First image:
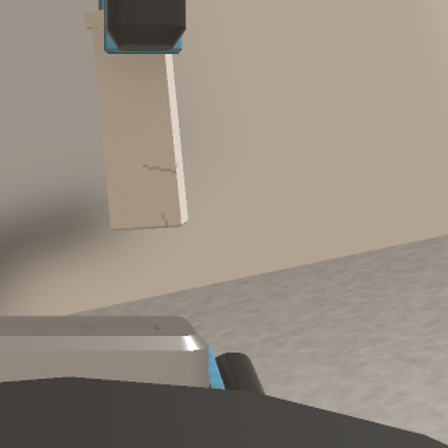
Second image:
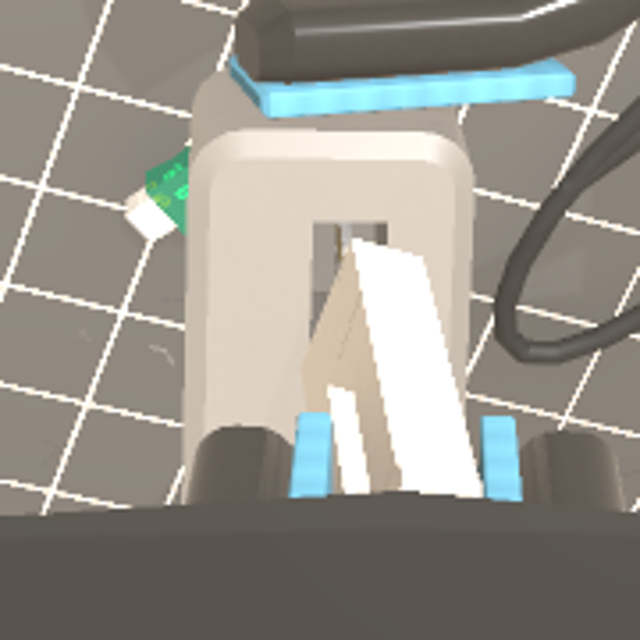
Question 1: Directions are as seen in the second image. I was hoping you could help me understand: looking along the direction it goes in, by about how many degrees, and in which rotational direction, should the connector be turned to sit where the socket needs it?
18° counterclockwise

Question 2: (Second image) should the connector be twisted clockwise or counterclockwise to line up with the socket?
counterclockwise

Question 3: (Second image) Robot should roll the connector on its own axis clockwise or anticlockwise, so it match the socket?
anticlockwise

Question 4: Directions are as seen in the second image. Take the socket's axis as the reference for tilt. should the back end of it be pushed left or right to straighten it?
left

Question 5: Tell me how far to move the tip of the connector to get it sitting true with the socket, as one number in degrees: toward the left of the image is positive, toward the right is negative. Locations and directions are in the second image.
-2°

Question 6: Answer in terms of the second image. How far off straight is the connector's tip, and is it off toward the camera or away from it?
6°, toward the camera

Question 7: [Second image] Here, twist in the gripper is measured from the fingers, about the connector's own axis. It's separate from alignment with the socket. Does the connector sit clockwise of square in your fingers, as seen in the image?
Yes

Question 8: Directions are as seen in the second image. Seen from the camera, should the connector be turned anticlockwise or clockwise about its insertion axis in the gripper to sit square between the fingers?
Anticlockwise

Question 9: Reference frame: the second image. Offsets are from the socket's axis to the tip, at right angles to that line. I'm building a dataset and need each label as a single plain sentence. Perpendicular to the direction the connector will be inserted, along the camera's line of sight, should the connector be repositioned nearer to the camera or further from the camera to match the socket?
It should be repositioned further from the camera.
